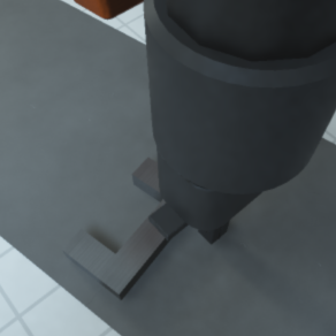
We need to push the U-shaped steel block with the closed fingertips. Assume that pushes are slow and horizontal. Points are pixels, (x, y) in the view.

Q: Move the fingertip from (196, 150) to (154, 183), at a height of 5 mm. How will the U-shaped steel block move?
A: It slides, and turns counterclockwise by about 5° (seen from above).
